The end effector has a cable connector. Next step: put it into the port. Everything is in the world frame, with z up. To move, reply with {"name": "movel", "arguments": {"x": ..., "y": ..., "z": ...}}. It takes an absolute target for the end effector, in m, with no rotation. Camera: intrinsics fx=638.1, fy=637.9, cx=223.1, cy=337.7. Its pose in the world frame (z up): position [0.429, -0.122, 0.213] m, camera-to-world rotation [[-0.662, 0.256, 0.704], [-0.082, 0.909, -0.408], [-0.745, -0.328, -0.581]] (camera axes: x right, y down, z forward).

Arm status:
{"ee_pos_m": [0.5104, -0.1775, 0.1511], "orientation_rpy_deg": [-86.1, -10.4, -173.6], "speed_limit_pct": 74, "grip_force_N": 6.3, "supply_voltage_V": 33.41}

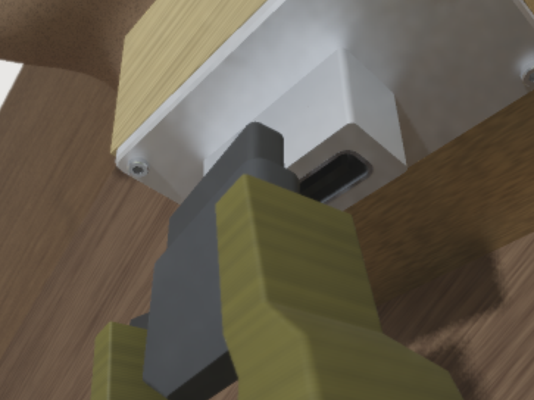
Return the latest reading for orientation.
[-86.1, -10.4, -173.6]
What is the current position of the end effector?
[0.5104, -0.1775, 0.1511]
